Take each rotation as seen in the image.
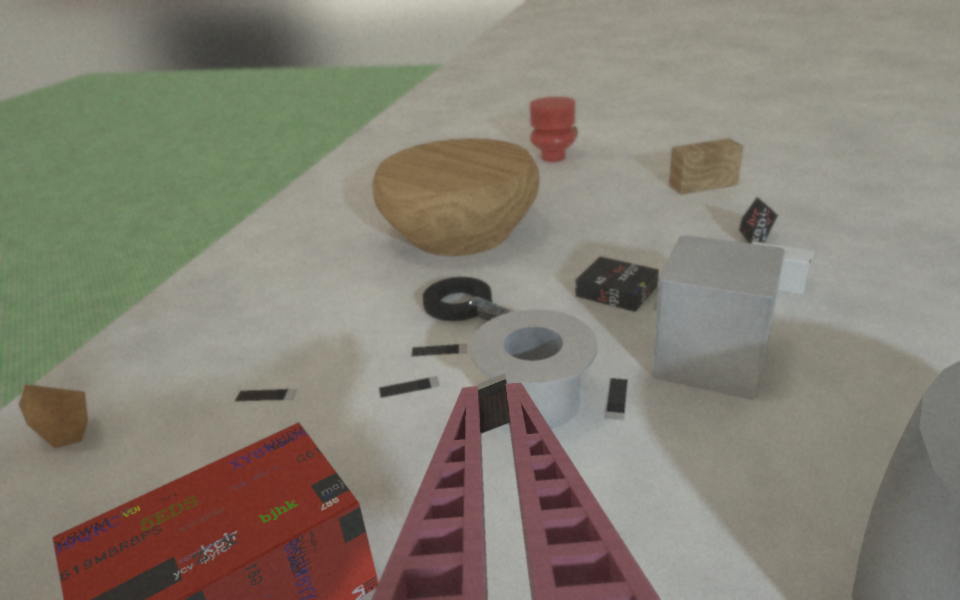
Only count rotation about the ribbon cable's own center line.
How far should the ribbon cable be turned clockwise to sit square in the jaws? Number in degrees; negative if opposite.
+18.1
